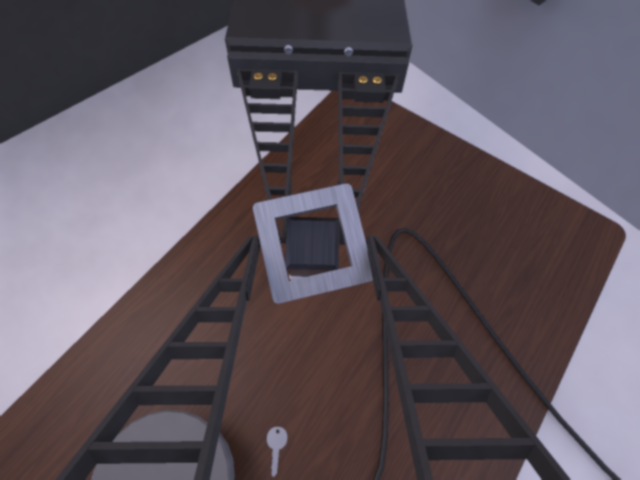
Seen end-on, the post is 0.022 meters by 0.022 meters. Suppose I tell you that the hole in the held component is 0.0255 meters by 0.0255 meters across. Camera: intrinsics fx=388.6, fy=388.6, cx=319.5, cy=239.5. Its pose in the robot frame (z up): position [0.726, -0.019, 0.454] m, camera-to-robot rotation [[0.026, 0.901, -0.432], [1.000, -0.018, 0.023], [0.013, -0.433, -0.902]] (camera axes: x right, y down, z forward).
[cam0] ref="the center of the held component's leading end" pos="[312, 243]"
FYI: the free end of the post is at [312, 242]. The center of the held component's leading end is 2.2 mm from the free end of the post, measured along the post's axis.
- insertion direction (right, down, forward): [-0.02, 0.16, 0.99]
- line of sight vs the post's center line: 9°
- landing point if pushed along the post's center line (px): [312, 244]
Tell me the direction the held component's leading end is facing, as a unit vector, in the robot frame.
[-0.28, -0.04, -0.96]
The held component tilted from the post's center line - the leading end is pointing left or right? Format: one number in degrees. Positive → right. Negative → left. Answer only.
-2
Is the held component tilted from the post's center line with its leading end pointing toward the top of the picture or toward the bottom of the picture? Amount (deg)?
0°
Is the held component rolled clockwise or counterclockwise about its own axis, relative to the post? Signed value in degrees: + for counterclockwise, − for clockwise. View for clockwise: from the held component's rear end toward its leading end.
15
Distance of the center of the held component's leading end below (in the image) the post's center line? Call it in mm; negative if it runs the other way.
0.8
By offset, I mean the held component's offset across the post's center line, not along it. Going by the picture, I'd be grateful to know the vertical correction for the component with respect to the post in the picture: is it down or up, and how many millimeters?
Up, 0.8 mm
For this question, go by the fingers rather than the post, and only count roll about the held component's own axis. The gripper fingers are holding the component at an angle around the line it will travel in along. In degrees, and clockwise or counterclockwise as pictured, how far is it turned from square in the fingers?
13 degrees, counterclockwise
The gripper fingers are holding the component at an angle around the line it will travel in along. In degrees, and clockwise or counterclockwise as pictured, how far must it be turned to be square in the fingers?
13 degrees, clockwise
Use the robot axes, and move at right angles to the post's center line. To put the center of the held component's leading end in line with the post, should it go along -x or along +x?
-x
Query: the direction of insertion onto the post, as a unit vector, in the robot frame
[-0.28, 0.00, -0.96]
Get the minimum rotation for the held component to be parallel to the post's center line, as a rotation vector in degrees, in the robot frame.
[2, 0, -1]
